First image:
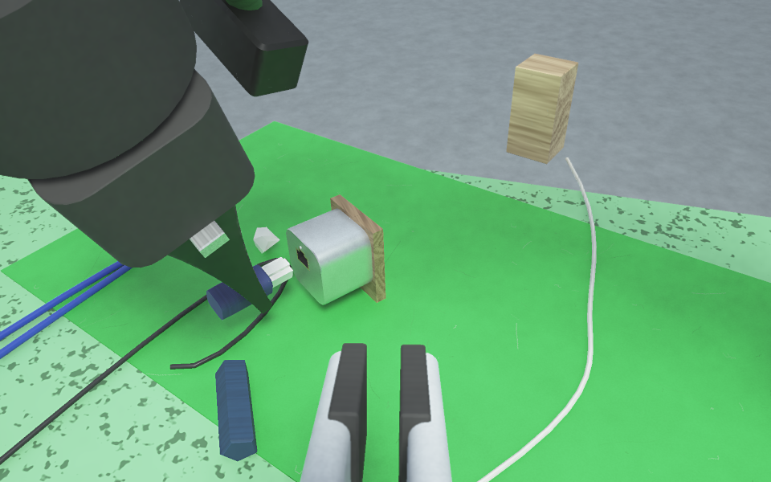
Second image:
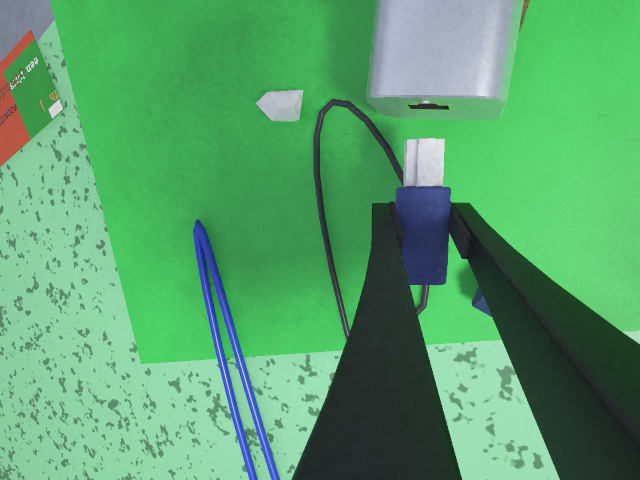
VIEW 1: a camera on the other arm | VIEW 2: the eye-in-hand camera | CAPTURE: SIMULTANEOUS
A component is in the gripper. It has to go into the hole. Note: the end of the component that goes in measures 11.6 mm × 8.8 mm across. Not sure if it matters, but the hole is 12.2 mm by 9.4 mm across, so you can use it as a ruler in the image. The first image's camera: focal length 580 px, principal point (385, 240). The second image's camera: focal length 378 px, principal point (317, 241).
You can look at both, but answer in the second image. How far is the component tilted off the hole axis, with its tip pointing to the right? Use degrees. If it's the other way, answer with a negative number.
-6

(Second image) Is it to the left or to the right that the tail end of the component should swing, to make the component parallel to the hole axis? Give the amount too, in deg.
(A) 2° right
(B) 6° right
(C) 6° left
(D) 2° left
C

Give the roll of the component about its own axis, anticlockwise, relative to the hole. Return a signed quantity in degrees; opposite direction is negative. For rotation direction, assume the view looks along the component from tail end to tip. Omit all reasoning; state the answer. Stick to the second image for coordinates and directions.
-16
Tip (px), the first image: (287, 266)
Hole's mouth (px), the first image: (302, 259)
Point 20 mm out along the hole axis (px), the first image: (271, 272)
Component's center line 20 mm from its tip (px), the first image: (257, 282)
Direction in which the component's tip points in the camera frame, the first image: [0.75, -0.42, 0.52]
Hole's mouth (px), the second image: (428, 107)
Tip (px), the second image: (423, 140)
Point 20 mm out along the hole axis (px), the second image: (420, 170)
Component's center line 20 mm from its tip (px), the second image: (421, 202)
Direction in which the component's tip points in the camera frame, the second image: [-0.01, -0.99, -0.14]
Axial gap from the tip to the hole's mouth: 10.2 mm
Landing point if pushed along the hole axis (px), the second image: (428, 107)
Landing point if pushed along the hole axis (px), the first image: (302, 259)
